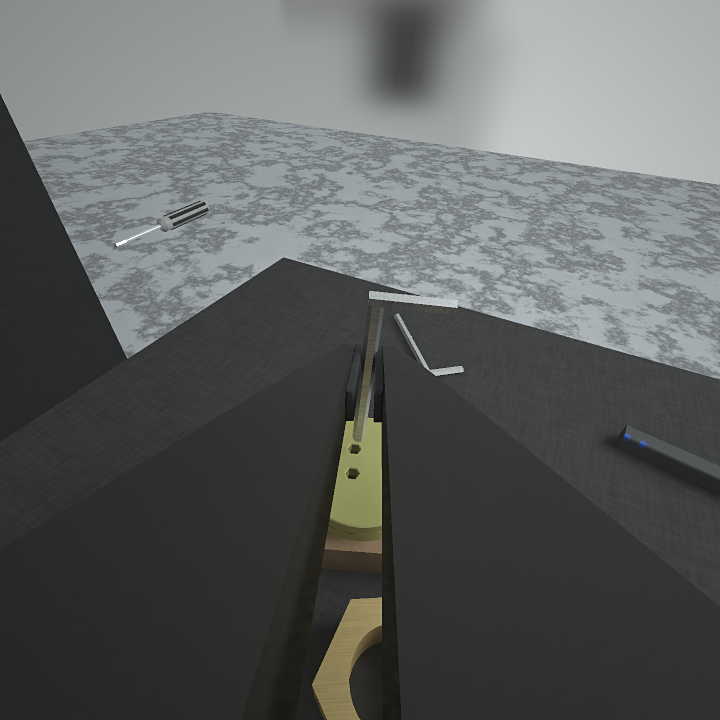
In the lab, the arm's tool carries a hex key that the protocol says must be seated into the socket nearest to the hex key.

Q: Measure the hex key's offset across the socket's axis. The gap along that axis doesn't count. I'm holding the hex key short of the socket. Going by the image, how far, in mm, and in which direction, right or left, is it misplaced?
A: 1.4 mm, right
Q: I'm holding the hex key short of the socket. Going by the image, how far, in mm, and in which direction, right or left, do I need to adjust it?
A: 1.4 mm, left
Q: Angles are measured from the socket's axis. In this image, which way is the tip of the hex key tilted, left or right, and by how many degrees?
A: Left, 3 degrees
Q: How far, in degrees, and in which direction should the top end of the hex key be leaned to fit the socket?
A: 3° to the left
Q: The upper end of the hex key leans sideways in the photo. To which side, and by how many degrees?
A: Right, 3°
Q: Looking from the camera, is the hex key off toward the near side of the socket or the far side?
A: Near side
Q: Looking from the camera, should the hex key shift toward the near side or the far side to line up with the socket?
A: Far side
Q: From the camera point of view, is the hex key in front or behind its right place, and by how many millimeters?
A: In front, 0.9 mm
